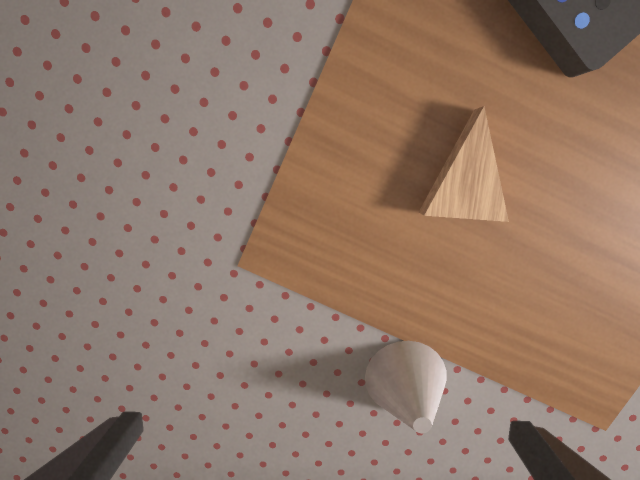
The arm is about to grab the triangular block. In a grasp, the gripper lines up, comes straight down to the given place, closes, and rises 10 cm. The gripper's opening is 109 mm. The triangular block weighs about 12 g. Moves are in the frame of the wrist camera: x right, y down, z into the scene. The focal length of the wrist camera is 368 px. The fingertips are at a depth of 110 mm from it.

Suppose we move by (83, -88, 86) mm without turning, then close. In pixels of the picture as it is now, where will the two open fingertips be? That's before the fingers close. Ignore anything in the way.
(376, 178) and (582, 180)

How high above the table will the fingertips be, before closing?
19 mm

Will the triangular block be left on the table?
Yes
